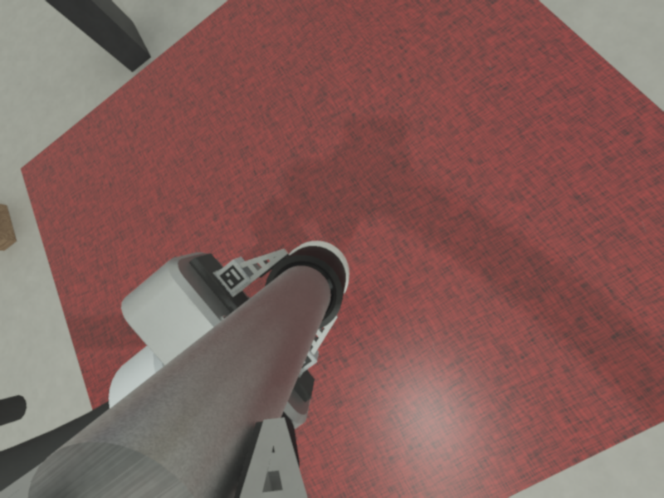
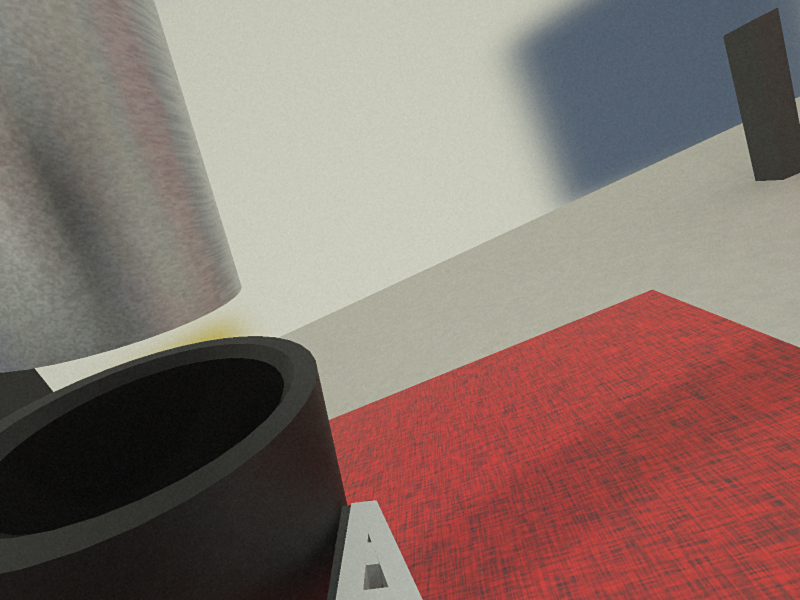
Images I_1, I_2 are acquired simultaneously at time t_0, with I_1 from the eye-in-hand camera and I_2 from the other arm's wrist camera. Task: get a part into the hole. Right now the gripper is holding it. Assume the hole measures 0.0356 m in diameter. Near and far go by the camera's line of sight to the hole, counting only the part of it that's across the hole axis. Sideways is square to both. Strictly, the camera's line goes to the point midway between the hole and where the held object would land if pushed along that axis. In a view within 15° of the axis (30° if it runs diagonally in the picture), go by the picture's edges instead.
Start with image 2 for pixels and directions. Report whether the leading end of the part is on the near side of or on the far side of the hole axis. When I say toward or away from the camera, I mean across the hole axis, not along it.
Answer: Far side
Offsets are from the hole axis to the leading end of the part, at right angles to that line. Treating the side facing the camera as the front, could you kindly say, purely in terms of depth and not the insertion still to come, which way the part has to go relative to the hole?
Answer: Toward the front
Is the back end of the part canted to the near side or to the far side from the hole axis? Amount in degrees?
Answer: Near side, 1 degree
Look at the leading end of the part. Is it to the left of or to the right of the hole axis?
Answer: Right
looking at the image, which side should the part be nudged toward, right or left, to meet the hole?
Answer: left
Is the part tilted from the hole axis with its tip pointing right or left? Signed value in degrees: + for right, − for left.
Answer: +2
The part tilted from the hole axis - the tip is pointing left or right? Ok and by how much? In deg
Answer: Right, 2 degrees
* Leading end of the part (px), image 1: (302, 293)
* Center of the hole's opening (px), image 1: (303, 294)
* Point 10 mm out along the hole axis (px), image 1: (299, 299)
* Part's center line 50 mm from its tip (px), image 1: (271, 334)
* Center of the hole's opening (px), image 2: (151, 405)
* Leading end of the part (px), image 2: (127, 313)
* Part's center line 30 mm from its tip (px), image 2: (22, 70)
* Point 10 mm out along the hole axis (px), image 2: (126, 341)
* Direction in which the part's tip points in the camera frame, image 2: [0.14, 0.93, 0.34]
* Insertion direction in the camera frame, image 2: [0.12, 0.94, 0.31]
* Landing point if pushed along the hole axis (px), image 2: (157, 390)
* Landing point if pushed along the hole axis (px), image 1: (306, 287)
